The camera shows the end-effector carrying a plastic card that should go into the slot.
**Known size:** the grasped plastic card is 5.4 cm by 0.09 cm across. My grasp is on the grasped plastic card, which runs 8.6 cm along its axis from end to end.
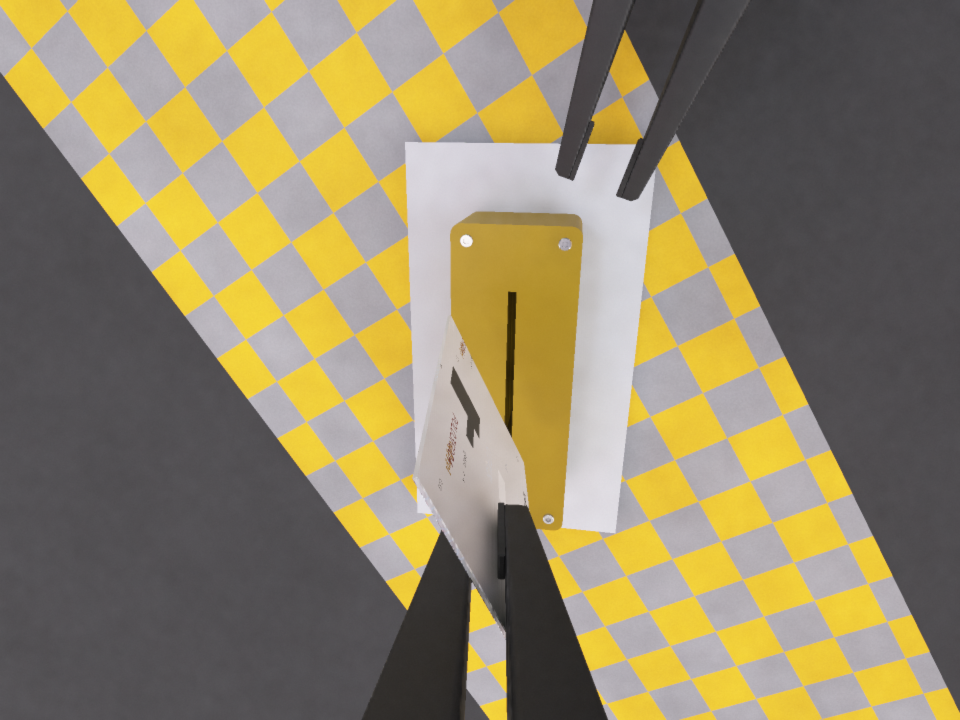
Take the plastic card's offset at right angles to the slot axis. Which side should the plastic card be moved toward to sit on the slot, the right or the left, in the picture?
right
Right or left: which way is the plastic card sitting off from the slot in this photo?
left
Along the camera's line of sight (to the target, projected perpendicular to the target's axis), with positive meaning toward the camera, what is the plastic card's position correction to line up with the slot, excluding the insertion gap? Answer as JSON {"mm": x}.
{"mm": -2.0}
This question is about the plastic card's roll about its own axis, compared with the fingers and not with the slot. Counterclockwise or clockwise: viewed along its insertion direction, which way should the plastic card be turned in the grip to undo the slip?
It should be turned clockwise in the grip.
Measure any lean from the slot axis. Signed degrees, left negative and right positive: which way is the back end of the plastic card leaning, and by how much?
+8°
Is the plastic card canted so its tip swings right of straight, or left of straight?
Left
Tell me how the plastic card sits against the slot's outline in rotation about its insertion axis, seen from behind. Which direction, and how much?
Counterclockwise, 25 degrees
